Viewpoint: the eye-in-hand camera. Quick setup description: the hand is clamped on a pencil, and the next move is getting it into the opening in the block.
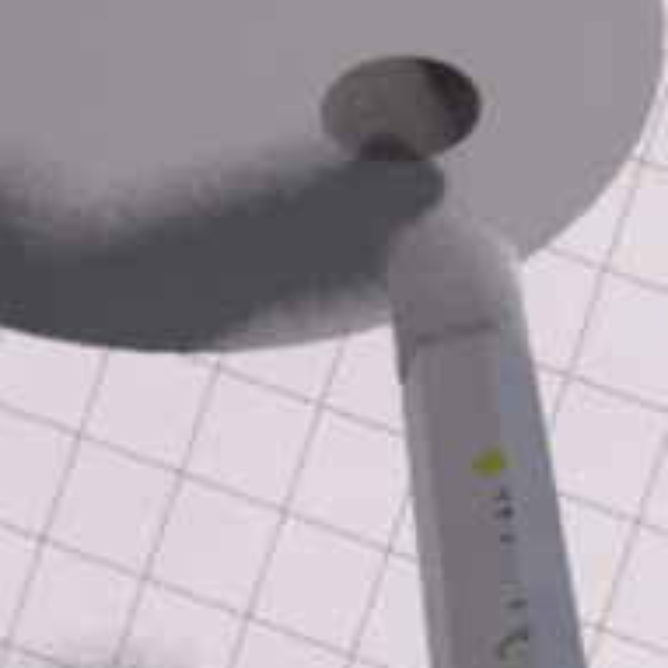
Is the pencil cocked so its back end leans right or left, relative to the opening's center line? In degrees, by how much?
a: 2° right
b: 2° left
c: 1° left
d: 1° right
a
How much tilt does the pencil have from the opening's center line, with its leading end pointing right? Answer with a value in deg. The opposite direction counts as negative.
-2
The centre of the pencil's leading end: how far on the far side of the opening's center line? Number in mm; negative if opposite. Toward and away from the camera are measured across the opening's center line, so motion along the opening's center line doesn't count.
4.4
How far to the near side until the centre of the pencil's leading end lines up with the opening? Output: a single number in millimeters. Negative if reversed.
4.4
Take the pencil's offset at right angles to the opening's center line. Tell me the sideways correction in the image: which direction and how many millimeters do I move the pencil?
Left, 2.6 mm
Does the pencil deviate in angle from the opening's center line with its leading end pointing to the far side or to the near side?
Far side
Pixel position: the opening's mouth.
[401, 110]
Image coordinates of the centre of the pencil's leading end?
[451, 258]
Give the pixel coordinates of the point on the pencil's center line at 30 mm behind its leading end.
[502, 627]
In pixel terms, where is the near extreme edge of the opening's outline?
[395, 56]
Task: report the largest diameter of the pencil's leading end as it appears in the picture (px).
102 px
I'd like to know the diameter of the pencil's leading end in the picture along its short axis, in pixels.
69 px
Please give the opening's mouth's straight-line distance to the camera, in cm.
13.8 cm
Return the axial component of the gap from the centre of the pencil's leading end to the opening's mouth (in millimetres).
10.4 mm
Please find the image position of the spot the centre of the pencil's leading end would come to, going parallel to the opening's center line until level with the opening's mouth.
[440, 146]
